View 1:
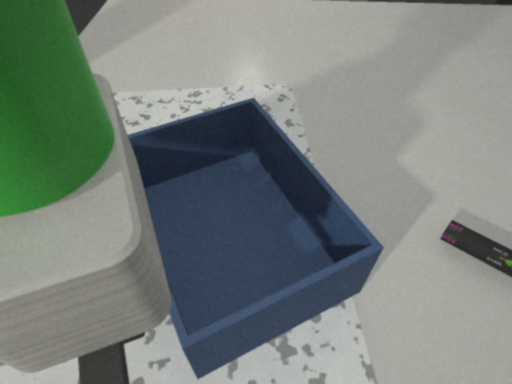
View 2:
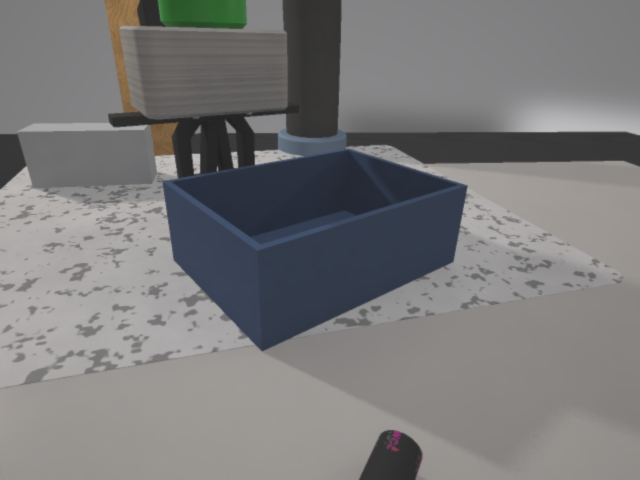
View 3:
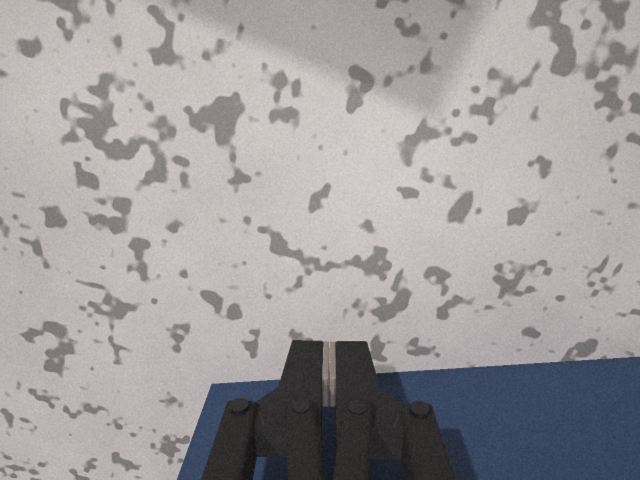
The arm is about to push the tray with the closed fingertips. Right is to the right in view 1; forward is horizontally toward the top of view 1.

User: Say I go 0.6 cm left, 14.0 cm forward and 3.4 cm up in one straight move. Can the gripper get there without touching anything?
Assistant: No
